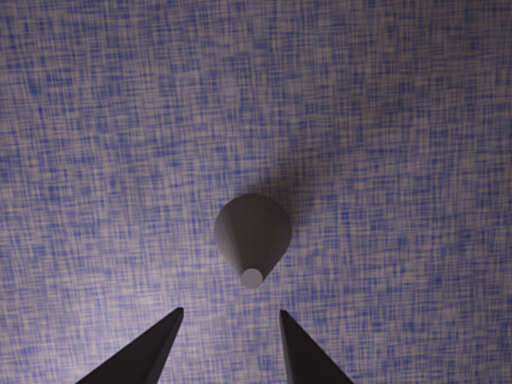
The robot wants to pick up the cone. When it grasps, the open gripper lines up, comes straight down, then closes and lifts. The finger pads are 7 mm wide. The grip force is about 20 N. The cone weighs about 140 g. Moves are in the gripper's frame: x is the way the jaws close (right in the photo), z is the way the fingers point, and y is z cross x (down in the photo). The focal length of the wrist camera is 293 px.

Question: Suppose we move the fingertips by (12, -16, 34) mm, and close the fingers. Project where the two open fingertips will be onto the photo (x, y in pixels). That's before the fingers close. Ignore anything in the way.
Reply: (214, 260) and (294, 263)

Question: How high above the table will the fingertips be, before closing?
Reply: 79 mm

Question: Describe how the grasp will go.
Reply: It's held firmly, and lifts cleanly.

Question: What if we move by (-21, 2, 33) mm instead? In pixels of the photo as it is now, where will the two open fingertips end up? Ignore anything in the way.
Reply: (164, 287) and (243, 289)

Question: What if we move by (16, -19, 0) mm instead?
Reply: (214, 280) and (311, 282)

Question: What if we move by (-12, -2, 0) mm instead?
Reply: (161, 307) and (256, 310)

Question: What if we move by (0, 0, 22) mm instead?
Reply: (192, 292) and (276, 294)

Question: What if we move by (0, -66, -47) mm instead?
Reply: (151, 205) and (297, 209)

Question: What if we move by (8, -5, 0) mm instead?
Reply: (198, 303) and (293, 306)

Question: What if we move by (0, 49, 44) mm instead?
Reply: (199, 344) and (271, 346)
